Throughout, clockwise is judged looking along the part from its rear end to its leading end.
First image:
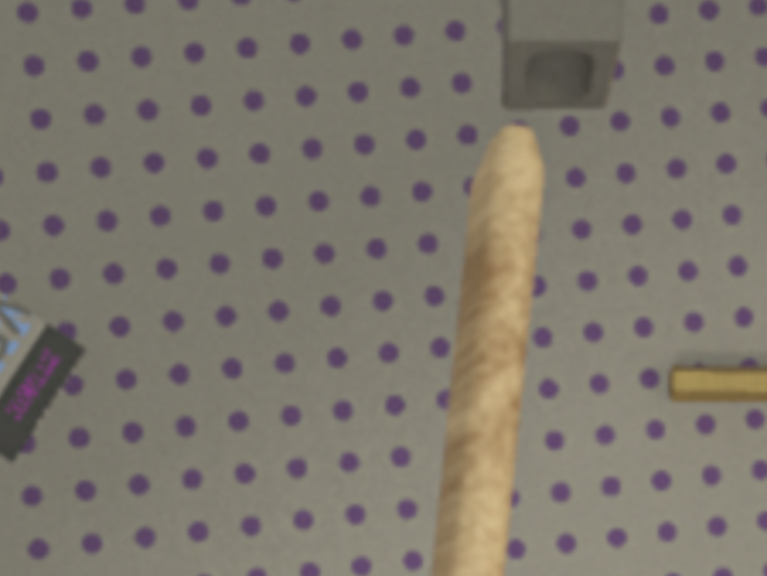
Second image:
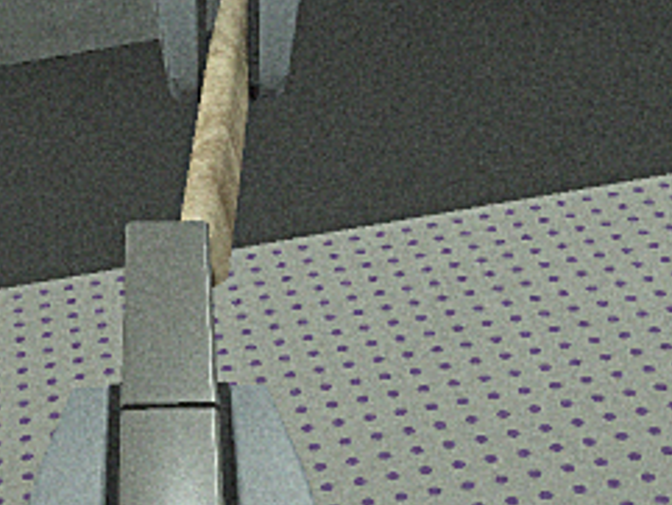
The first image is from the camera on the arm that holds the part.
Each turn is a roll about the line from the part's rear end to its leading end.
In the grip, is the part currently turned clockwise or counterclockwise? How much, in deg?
clockwise, 17°

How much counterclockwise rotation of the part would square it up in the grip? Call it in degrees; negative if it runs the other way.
17

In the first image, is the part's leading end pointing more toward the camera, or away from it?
away
